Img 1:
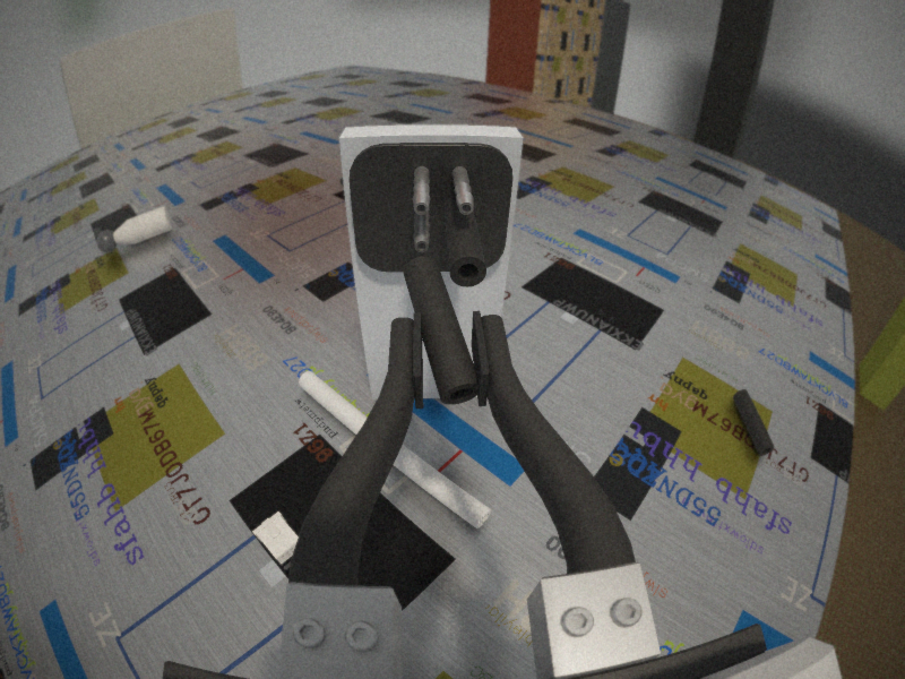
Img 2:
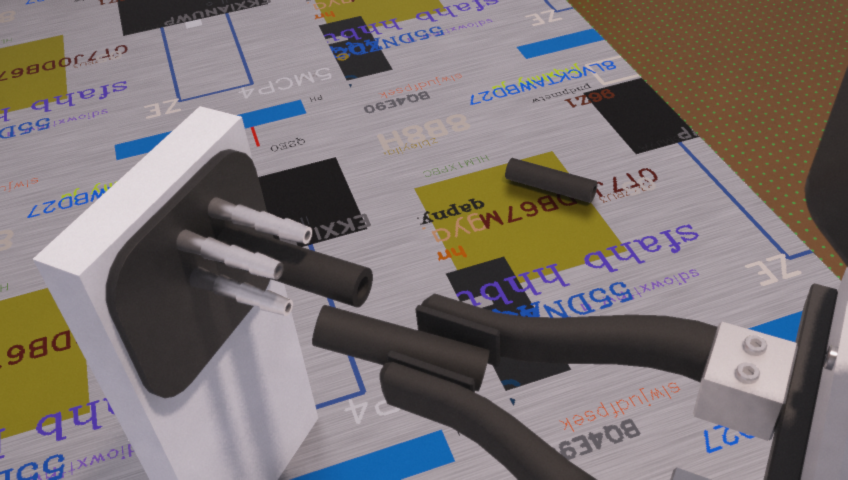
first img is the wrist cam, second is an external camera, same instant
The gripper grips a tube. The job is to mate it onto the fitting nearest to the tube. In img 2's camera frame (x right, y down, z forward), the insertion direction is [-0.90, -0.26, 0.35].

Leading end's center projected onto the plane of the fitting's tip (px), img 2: (288, 314)
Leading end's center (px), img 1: (420, 268)
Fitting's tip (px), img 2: (288, 307)

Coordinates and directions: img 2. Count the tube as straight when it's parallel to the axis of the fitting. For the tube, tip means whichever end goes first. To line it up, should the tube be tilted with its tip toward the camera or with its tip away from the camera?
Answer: Tilt it 19° with its tip away from the camera.

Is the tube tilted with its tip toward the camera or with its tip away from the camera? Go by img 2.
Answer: It's tilted 19° with its tip toward the camera.
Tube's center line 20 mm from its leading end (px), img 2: (399, 347)
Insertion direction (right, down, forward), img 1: [-0.06, -0.69, 0.73]

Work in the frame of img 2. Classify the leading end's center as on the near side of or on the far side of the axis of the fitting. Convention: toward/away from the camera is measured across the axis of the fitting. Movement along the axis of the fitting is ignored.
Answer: Far side

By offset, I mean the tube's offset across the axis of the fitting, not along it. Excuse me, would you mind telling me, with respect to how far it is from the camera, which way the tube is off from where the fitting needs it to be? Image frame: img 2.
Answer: Too far from the camera
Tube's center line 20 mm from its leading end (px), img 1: (438, 324)
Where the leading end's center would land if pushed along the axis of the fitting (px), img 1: (420, 253)
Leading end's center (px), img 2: (317, 324)
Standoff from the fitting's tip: 8 mm
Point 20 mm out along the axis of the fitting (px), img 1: (421, 287)
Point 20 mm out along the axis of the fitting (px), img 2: (361, 332)

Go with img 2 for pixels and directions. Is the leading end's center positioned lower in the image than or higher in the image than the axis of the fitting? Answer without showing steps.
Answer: Lower

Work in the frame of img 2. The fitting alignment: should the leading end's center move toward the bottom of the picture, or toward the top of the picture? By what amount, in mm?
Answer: 2 mm up

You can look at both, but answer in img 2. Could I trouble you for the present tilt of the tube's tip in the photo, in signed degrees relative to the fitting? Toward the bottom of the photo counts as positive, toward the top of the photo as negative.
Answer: +3°

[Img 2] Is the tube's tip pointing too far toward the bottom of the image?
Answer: Yes
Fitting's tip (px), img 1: (421, 246)

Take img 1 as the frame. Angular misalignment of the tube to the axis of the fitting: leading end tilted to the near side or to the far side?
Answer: Near side

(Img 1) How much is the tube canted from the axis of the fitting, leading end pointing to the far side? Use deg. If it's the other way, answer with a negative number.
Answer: -14
